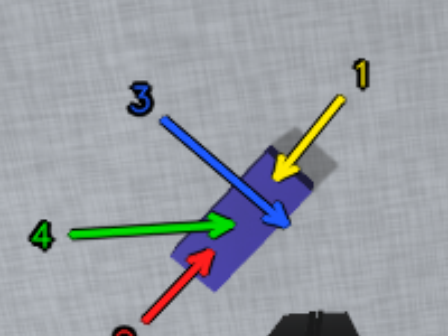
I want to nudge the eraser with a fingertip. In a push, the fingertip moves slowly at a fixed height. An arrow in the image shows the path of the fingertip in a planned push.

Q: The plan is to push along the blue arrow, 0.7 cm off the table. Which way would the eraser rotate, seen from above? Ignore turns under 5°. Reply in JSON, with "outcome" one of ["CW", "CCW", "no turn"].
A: {"outcome": "CW"}
